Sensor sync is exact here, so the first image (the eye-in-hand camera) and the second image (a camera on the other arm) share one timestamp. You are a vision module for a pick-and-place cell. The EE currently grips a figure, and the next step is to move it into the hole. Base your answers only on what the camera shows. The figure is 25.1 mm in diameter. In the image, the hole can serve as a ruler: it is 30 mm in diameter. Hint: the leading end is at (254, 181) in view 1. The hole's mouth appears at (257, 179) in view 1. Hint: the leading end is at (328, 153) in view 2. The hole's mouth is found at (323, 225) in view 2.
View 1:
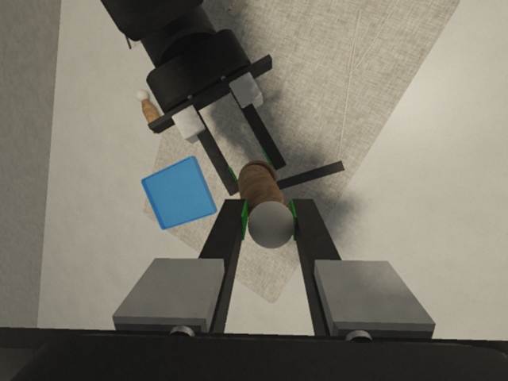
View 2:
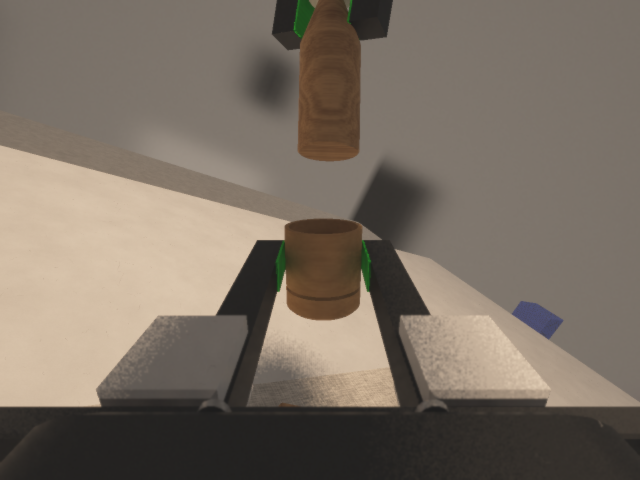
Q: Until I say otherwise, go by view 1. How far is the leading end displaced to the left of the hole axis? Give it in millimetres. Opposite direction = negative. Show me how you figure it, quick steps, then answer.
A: Leading end at (254, 181), hole at (257, 179)
Gap along the axis ≈ 30.5 mm
Pushed straight in, it lands at (255, 179)
Its miss has a component of 2.6 px to the left
Scale that way ≈ 1.15 px/mm
Offset = 2.6 / 1.15 = 2.3 mm
Final answer: 2.3

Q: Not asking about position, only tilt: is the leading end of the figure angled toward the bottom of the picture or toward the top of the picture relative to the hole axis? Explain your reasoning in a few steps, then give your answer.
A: Leading end at (254, 181)
50 mm back along its center line: (264, 207)
If it were straight, that would be at (253, 184)
The difference has a component of 23.1 px toward the bottom of the picture
At about 1.79 px/mm, that's 23.1 / 1.79 = 12.9 mm
Its back end leans asin(12.9 / 50) = 15° that way, so its leading end points toward the top of the picture
Final answer: Up

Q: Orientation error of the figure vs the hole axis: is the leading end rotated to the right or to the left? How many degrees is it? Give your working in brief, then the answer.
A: Leading end at (254, 181)
50 mm back along its center line: (264, 207)
If it were straight, that would be at (253, 184)
The difference has a component of 11.1 px to the right
At about 1.8 px/mm, that's 11.1 / 1.8 = 6.2 mm
Its back end leans asin(6.2 / 50) = 7° that way, so its leading end points to the left
Final answer: 7° left

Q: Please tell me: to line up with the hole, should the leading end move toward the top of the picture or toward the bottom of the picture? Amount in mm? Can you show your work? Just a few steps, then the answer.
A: Leading end at (254, 181), hole at (257, 179)
Gap along the axis ≈ 30.5 mm
Pushed straight in, it lands at (255, 179)
Its miss has a component of 0.2 px toward the bottom of the picture
Scale that way ≈ 1.15 px/mm
Offset = 0.2 / 1.15 = 0.2 mm
Final answer: 0.2 mm up

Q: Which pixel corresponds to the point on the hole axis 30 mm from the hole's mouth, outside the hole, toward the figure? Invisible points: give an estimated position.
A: (257, 180)

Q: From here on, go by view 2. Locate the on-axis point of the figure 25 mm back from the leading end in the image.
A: (329, 92)

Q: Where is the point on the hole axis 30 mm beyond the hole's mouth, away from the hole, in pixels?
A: (323, 154)

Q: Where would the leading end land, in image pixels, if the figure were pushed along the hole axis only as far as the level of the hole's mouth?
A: (328, 226)
